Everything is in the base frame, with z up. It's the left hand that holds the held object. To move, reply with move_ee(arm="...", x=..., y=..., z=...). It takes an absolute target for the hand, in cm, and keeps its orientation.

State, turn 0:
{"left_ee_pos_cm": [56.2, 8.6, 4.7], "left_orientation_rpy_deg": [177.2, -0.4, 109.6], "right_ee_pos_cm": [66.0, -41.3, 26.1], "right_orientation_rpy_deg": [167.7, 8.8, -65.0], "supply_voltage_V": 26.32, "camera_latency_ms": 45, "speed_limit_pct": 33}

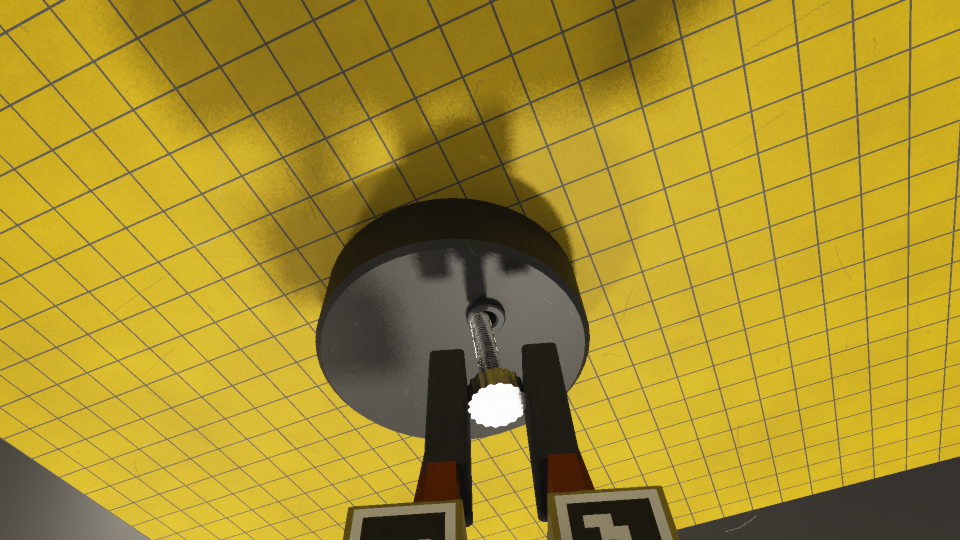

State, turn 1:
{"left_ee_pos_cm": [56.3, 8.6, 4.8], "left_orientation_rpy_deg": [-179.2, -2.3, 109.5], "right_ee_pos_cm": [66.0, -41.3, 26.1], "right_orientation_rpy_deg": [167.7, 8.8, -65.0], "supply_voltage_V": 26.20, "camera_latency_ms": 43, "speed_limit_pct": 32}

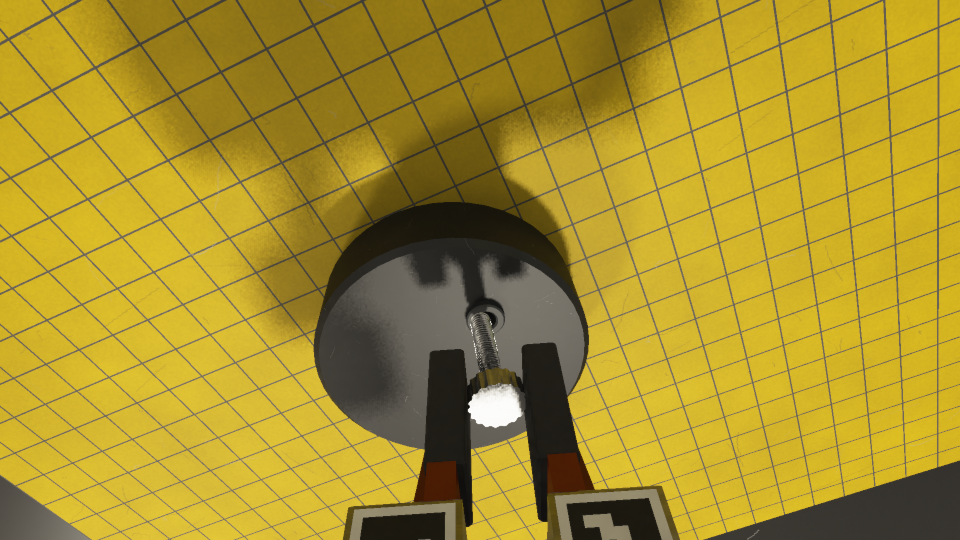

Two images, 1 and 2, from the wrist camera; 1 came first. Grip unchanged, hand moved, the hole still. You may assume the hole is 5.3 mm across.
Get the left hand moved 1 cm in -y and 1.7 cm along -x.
move_ee(arm="left", x=54.6, y=7.6, z=4.8)
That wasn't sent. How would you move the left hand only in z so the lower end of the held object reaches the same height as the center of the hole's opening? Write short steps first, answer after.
Now at [56.3, 8.6, 4.8]
Move by [0.0, 0.0, -0.3]
x: 56.3 + 0.0 = 56.3
y: 8.6 + 0.0 = 8.6
z: 4.8 - 0.3 = 4.5
Answer: move_ee(arm="left", x=56.3, y=8.6, z=4.5)
